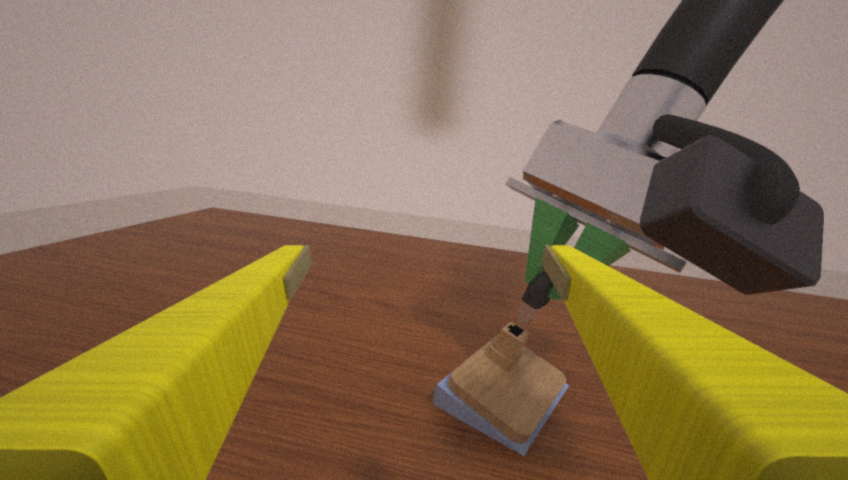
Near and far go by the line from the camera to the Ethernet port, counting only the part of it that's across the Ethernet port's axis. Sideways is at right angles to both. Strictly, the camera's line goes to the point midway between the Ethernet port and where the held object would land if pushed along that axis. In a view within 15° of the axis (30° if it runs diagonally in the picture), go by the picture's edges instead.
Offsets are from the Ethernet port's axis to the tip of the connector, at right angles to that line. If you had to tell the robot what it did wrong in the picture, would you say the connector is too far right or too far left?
I'd say it's too far right.
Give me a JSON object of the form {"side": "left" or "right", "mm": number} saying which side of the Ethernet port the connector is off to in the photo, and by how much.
{"side": "right", "mm": 2}
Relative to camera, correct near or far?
Near
